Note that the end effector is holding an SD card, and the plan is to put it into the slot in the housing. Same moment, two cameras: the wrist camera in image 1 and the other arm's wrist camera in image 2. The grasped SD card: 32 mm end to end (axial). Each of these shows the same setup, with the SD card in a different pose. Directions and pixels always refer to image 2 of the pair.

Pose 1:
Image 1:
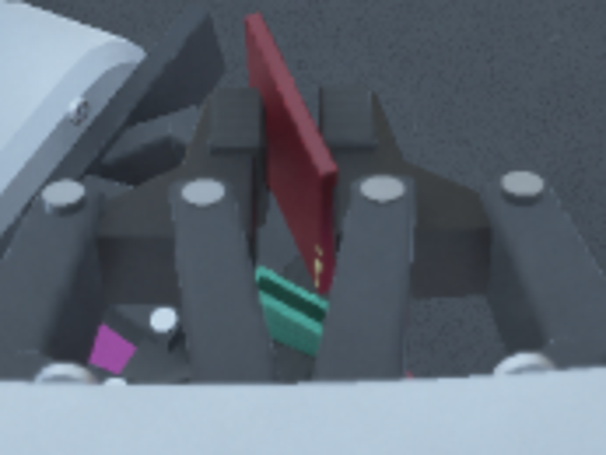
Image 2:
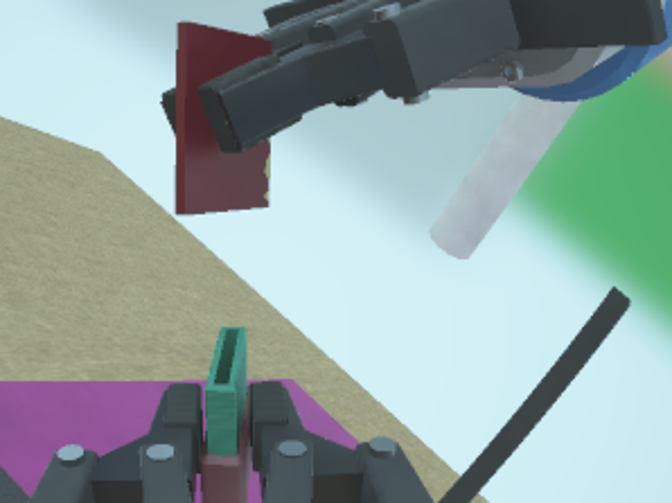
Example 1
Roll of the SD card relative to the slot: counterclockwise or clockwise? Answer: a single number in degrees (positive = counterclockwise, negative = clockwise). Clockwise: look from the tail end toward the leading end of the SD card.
-33
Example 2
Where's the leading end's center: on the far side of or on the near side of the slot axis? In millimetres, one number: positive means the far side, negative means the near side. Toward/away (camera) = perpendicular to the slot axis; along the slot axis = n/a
-0.1
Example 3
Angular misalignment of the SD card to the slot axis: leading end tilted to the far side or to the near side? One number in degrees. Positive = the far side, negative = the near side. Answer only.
-9
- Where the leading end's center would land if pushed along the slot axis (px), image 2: (228,354)

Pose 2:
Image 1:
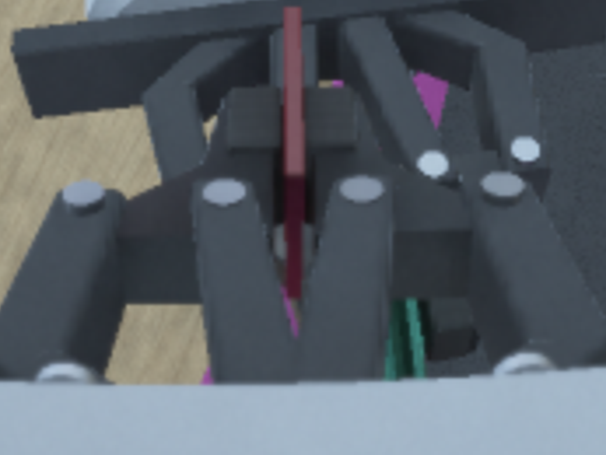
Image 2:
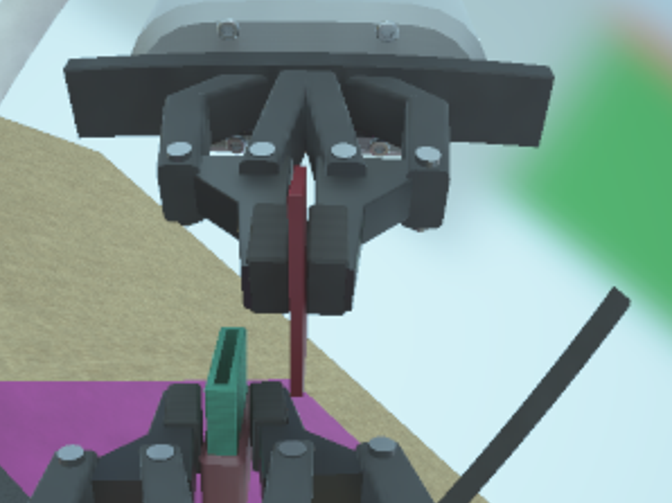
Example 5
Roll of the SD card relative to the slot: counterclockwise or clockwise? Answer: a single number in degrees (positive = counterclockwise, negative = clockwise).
-2
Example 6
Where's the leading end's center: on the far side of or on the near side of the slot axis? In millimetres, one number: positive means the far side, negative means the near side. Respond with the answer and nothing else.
-12.8
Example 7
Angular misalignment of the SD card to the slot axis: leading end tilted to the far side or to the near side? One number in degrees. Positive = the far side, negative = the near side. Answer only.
0
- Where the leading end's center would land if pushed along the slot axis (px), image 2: (299,386)
